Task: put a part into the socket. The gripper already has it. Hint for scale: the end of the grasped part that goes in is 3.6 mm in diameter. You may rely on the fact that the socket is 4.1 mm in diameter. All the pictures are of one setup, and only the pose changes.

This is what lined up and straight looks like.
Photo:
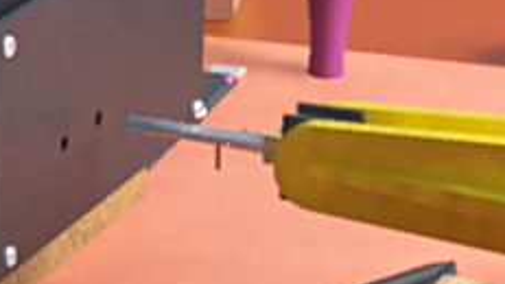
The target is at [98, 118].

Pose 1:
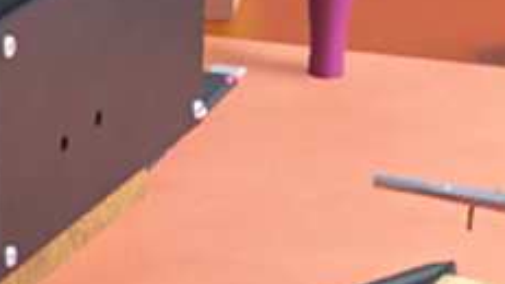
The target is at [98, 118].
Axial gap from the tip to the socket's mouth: 69.4 mm

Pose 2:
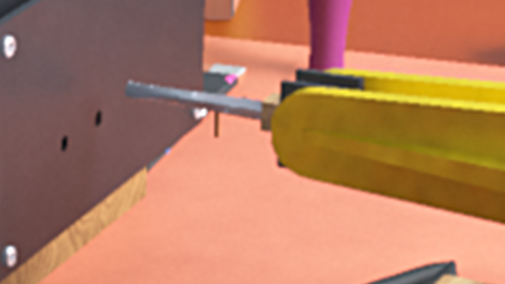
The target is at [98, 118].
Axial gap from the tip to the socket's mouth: 8.0 mm

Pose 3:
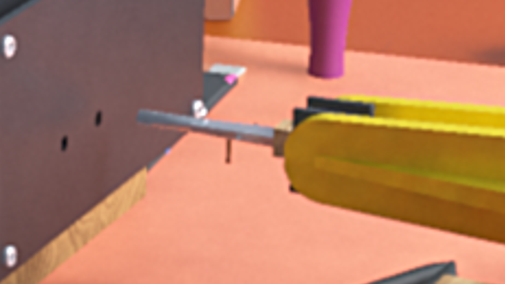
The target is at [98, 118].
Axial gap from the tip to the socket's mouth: 8.3 mm

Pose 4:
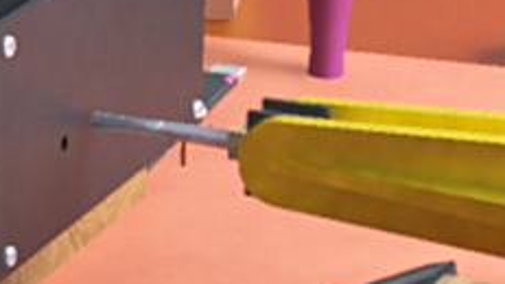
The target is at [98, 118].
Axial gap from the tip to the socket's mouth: 1.4 mm

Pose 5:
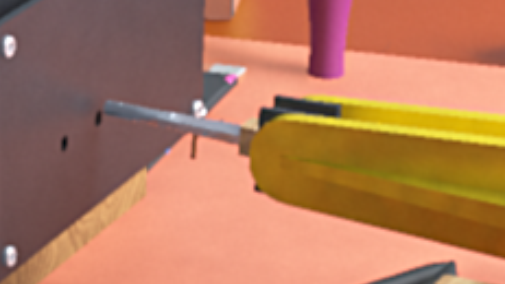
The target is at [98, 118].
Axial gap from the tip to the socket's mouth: 2.0 mm

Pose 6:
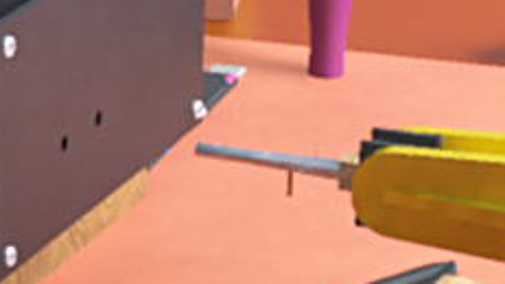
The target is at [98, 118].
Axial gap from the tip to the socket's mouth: 26.8 mm

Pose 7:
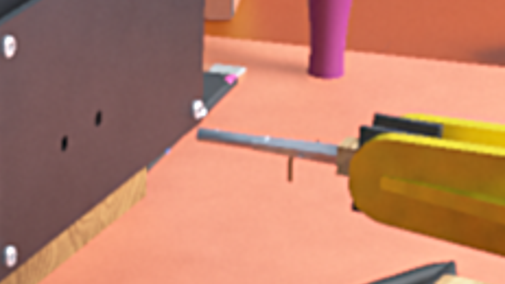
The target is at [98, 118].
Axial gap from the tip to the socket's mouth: 26.6 mm
